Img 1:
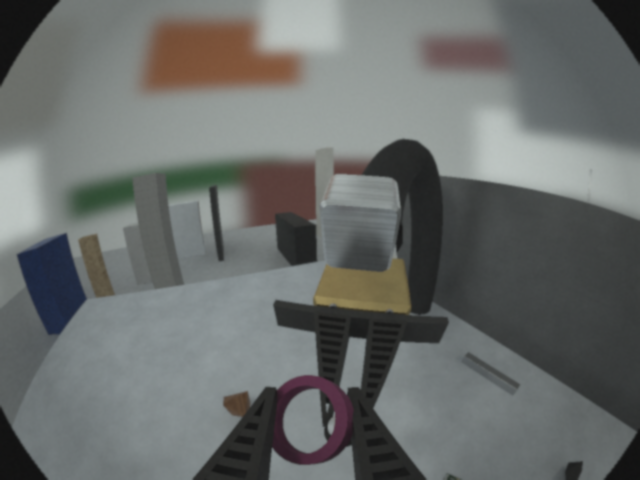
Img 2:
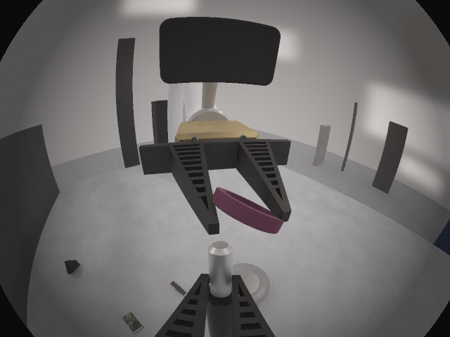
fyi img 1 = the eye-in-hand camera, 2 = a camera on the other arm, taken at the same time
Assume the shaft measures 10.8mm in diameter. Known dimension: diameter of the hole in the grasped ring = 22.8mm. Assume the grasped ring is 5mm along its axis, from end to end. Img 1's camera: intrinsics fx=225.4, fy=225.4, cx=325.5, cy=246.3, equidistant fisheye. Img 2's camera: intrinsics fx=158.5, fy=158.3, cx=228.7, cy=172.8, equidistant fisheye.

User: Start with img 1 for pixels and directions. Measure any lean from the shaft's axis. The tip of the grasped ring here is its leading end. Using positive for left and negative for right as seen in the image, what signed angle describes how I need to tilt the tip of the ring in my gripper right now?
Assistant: 26°
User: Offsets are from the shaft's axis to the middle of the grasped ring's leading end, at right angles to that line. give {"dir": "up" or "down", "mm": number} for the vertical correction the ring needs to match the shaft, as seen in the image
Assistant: {"dir": "down", "mm": 0.8}
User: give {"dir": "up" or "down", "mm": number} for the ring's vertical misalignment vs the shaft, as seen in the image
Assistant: {"dir": "up", "mm": 0.8}
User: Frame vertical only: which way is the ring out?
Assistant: Toward the top
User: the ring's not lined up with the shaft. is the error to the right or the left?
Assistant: to the left
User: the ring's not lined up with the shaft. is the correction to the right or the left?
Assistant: to the right
